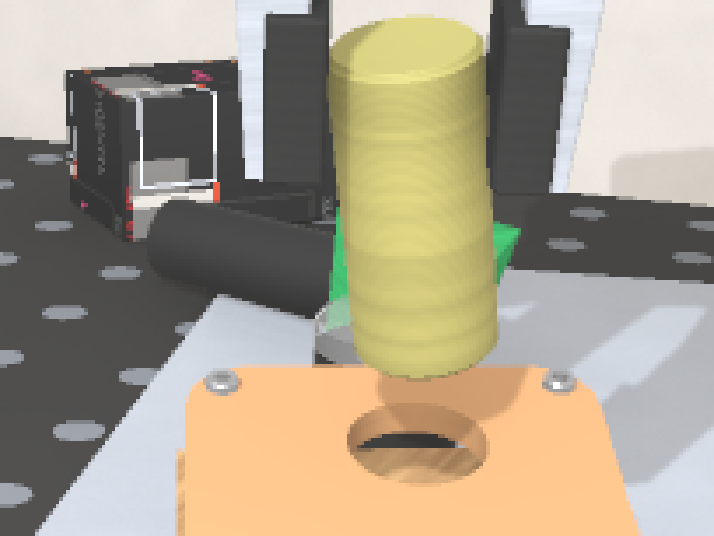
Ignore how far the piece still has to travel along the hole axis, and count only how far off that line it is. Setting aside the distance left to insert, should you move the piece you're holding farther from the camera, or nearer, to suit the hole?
Nearer

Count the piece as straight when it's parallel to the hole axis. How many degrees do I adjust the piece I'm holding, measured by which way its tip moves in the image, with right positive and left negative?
-8°

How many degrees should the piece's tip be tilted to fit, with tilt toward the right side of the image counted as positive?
-8°

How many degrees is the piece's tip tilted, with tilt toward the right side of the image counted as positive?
8°
